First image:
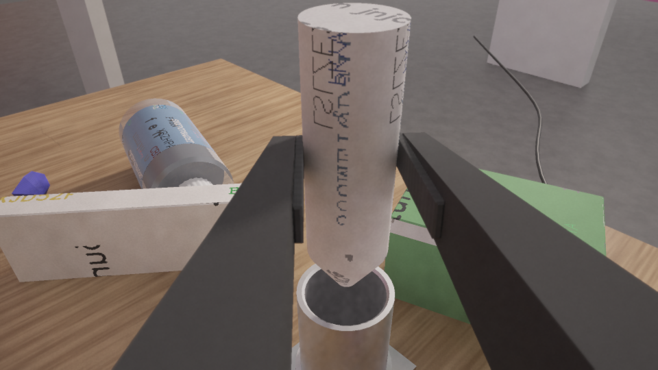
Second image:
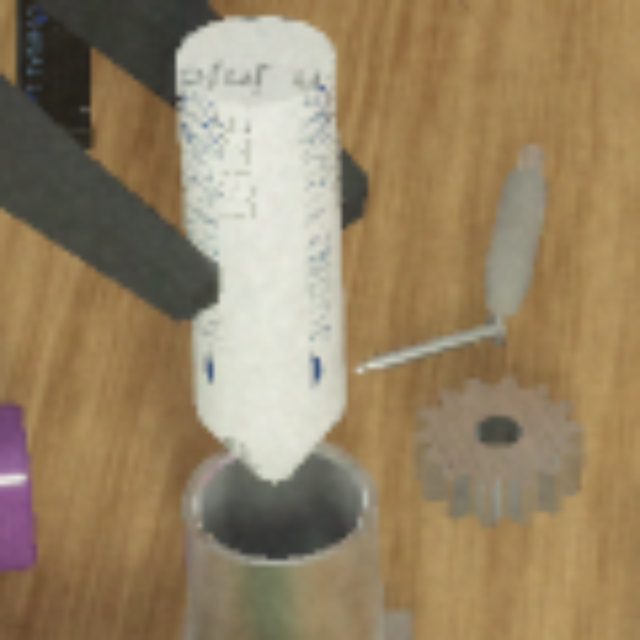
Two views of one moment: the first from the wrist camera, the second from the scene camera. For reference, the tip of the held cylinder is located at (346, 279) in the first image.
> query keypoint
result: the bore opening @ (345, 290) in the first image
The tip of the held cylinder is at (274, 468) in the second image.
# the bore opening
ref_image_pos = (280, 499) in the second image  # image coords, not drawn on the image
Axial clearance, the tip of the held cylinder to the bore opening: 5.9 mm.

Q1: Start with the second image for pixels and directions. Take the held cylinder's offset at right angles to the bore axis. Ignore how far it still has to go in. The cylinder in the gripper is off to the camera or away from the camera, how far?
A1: Away from the camera, 0.7 mm.
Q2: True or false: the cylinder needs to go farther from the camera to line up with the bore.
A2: False
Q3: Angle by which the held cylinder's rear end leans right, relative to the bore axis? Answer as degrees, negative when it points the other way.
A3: 0
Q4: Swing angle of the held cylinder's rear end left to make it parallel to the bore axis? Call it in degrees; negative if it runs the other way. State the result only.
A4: 0
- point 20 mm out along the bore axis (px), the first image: (346, 243)
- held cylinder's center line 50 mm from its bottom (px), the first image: (350, 138)
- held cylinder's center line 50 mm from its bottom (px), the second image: (262, 216)
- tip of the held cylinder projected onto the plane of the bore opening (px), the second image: (275, 497)
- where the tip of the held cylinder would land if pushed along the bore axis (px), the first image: (346, 292)
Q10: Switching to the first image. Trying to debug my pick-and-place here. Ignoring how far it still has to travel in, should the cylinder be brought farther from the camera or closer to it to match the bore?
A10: Farther
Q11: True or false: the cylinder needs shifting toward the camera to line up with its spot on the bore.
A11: False
